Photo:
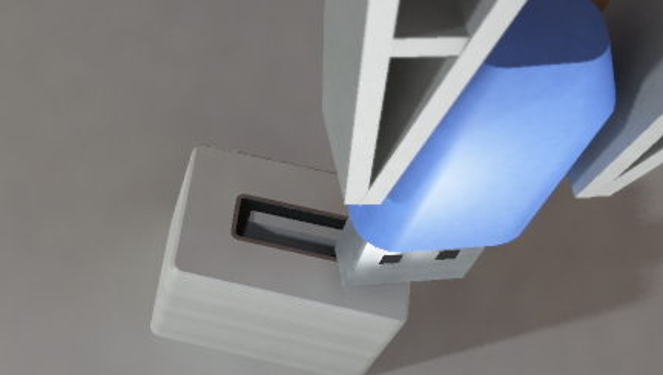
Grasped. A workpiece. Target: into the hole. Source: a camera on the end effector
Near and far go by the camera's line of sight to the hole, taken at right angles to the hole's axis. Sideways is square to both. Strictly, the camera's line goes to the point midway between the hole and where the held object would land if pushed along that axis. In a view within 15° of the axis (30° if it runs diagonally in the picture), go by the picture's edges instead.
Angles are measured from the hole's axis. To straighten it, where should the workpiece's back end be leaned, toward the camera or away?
It should be leaned away from the camera.
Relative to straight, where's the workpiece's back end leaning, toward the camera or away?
It's leaning toward the camera.
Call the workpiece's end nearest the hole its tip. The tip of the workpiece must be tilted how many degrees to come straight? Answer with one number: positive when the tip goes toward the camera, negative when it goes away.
+4°
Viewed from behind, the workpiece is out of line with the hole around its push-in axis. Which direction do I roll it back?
Clockwise
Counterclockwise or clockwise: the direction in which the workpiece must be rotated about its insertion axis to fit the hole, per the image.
clockwise
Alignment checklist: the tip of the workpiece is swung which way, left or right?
right
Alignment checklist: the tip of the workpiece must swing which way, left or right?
left
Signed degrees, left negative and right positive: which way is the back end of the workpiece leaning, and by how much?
-3°
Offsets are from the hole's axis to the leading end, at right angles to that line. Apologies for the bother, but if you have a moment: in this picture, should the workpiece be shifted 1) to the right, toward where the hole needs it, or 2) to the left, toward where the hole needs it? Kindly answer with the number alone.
2
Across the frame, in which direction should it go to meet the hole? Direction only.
left
